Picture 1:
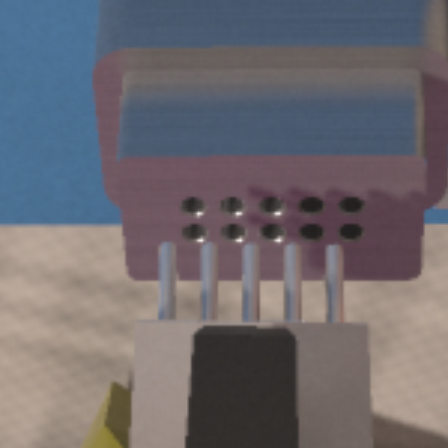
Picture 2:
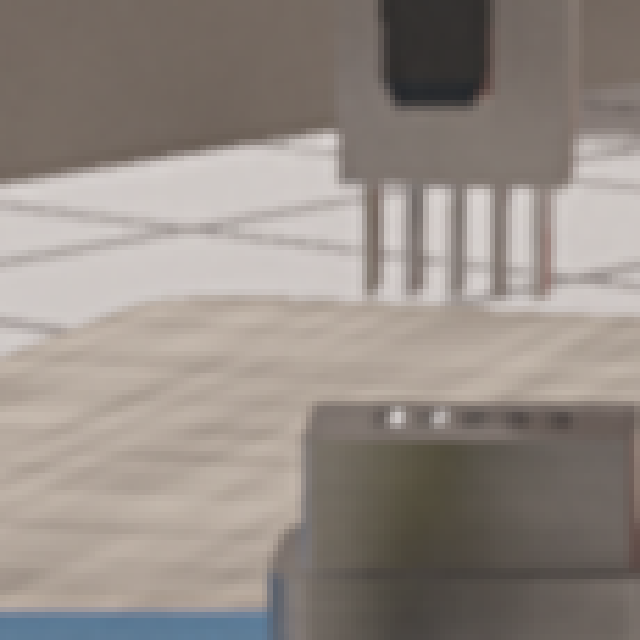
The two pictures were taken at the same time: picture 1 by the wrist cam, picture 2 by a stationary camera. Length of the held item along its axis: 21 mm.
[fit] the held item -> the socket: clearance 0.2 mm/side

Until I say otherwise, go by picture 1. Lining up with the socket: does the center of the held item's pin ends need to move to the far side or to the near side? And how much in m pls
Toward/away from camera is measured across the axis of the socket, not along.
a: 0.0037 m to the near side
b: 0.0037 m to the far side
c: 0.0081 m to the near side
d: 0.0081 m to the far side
b
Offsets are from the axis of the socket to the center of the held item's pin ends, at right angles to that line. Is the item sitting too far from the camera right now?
No
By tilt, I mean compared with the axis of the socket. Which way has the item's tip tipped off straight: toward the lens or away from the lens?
Toward the lens, by 2°.
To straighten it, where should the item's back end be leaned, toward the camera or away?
It should be leaned toward the camera.
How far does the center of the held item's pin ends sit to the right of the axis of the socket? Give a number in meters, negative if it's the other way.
-0.0013
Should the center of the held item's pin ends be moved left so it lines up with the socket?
no
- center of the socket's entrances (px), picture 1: (272, 220)
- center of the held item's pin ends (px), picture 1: (251, 261)
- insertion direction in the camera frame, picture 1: [0.03, -0.76, 0.65]
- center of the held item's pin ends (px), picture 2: (456, 292)
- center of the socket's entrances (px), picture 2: (473, 418)
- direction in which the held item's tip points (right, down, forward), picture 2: [-0.02, 0.98, 0.19]
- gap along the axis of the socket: 0.0069 m
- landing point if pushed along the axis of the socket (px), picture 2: (457, 406)
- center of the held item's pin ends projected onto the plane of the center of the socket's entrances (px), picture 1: (253, 180)
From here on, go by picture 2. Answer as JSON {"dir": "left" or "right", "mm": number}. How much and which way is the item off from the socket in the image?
{"dir": "left", "mm": 0.9}
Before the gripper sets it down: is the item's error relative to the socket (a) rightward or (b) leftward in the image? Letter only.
b
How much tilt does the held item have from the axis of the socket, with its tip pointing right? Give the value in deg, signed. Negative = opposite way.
-1
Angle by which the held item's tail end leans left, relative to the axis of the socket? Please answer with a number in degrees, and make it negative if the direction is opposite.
-1
